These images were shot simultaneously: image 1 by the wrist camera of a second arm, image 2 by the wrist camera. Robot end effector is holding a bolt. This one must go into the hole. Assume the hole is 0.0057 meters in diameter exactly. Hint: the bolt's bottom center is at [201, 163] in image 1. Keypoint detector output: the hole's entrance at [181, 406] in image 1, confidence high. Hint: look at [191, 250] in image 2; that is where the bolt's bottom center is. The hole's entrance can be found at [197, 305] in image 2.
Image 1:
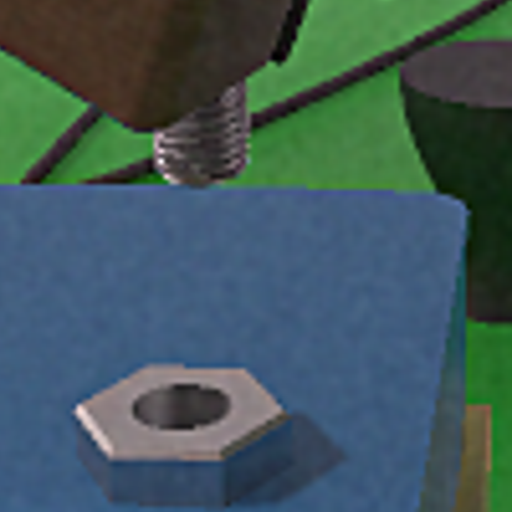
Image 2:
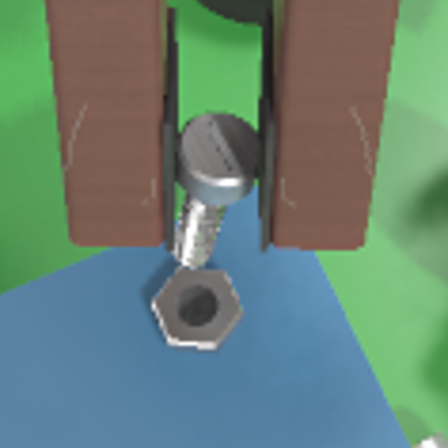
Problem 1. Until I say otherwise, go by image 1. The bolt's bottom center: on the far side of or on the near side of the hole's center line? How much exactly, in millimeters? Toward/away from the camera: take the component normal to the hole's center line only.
1.8 mm to the near side
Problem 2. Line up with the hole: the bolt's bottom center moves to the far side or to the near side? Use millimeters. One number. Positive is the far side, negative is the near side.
+1.8
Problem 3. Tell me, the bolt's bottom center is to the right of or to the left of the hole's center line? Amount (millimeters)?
1.8 mm right
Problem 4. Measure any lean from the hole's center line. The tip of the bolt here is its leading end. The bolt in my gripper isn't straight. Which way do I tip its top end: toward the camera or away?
Away from the camera.
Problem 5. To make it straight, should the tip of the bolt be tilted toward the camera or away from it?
The tip should be tilted 15° toward the camera.
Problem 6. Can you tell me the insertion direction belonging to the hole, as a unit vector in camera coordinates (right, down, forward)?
[0.03, 0.79, 0.61]
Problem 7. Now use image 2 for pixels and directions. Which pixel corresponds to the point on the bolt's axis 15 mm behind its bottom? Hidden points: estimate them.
[209, 186]
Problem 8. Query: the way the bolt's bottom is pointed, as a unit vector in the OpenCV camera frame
[-0.14, 0.45, 0.88]
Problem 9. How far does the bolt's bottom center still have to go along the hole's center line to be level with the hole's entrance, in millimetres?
15.3 mm
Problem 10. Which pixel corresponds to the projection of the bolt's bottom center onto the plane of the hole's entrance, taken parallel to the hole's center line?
[200, 288]
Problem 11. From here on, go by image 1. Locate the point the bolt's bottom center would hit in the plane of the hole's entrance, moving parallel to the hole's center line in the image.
[213, 419]
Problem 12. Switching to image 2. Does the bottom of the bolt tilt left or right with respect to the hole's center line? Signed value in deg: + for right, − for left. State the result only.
-14
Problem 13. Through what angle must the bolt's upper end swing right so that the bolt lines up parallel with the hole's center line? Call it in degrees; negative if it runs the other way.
-14
